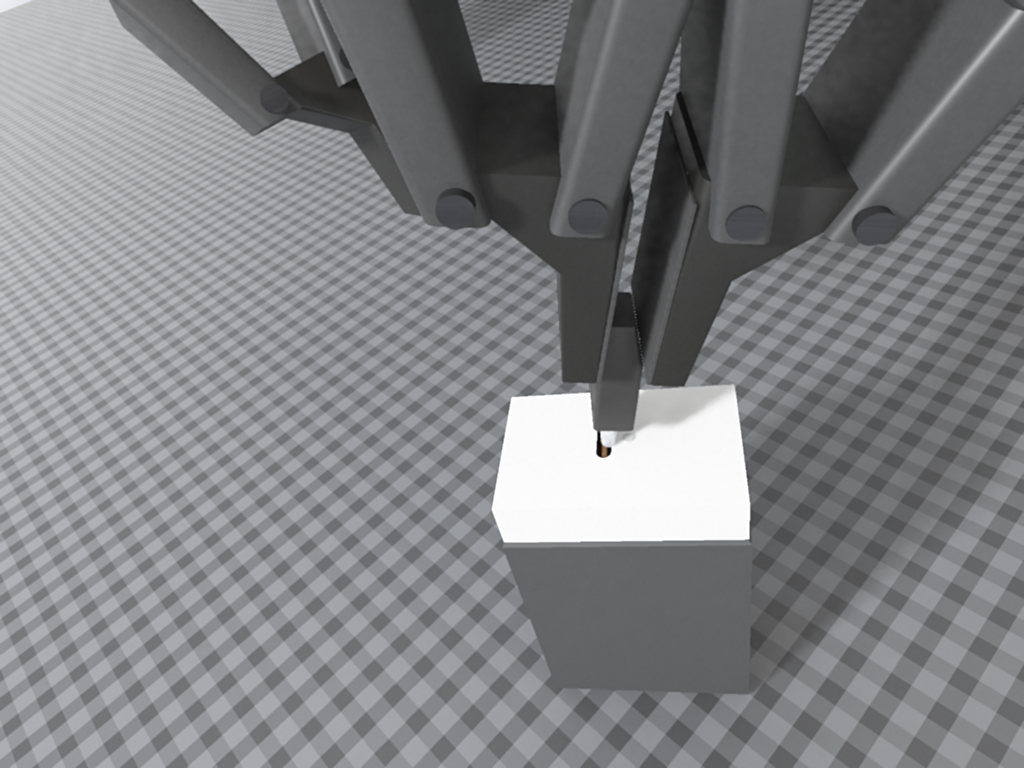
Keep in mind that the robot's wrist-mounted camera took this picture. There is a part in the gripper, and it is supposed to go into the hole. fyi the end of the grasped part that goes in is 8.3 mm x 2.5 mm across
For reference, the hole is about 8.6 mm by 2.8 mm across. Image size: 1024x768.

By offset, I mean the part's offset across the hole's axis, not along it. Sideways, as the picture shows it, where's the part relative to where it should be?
Too far right
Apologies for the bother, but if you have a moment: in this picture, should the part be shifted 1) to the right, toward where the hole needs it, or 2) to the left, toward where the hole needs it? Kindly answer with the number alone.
2
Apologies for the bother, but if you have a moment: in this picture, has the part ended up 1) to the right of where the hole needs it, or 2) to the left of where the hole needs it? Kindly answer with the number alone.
1
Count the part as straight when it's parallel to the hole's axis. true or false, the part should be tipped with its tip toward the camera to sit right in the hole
true
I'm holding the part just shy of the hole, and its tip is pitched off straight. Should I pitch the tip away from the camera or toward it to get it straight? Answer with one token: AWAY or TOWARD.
TOWARD
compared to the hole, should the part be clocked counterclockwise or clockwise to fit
clockwise
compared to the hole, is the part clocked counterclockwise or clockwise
counterclockwise
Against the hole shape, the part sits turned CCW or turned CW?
CCW
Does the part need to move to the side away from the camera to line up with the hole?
No
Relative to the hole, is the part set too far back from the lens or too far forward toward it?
Too far back from the lens, 1.8 mm.
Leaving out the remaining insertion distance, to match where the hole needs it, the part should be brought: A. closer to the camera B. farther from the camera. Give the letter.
A
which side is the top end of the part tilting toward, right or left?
right
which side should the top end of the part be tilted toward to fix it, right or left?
left
